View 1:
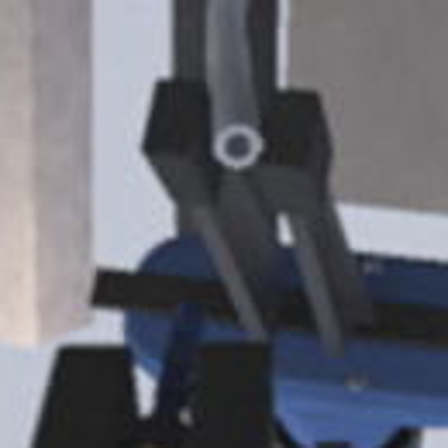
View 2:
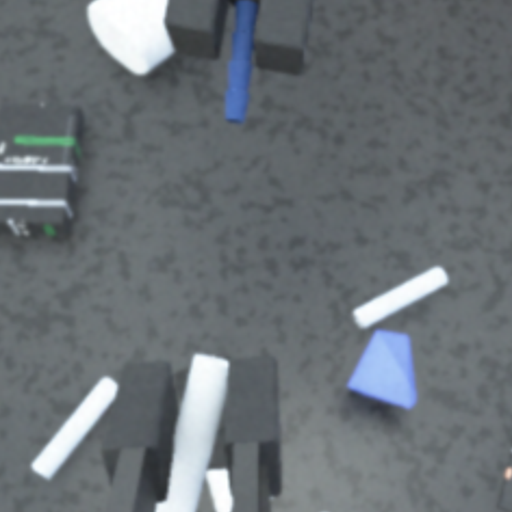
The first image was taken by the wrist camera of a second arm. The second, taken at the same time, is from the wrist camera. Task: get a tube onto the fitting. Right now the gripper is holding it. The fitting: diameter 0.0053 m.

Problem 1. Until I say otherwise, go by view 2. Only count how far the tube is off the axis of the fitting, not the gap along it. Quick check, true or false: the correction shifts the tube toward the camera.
False
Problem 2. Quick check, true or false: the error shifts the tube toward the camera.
True
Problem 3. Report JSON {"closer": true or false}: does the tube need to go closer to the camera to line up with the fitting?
{"closer": false}
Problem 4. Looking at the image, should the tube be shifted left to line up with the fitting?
Yes
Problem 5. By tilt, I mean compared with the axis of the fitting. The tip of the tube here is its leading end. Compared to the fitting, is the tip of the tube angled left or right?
Right.
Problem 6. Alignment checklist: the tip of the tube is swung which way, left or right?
right
